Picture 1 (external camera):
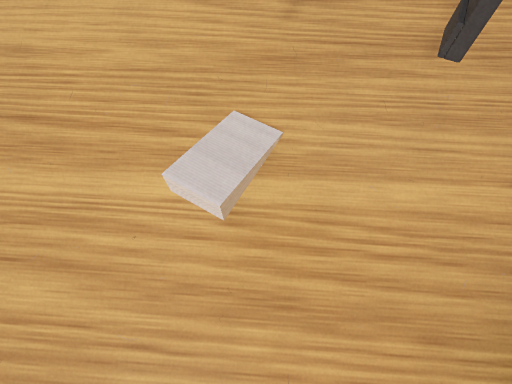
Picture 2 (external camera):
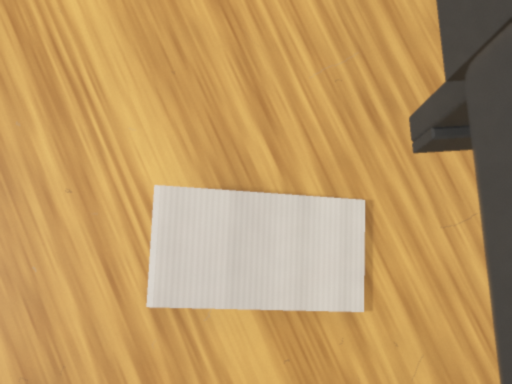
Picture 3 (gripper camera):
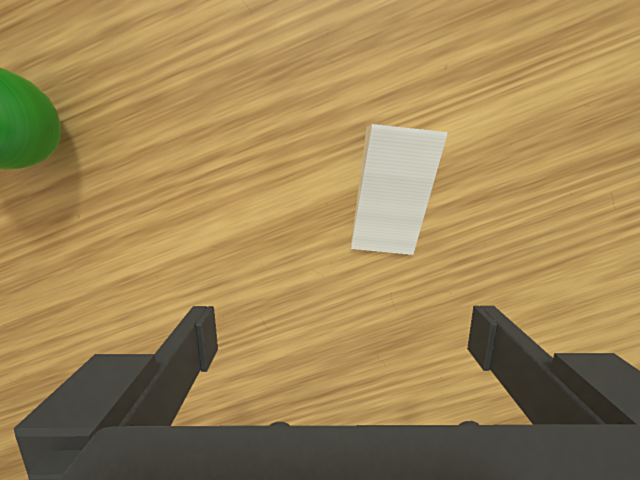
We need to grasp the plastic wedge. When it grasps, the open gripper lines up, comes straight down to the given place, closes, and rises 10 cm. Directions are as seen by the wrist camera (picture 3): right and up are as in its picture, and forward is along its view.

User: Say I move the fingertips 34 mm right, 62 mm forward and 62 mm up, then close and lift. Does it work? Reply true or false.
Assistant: true

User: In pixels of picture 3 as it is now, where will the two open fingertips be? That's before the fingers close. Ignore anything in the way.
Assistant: (306, 196) and (478, 196)

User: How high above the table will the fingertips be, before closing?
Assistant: 6 mm

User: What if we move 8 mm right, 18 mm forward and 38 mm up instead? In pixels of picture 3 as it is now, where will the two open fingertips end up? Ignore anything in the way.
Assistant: (247, 235) and (468, 235)

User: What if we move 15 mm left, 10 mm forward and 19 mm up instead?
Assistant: (191, 279) and (425, 278)
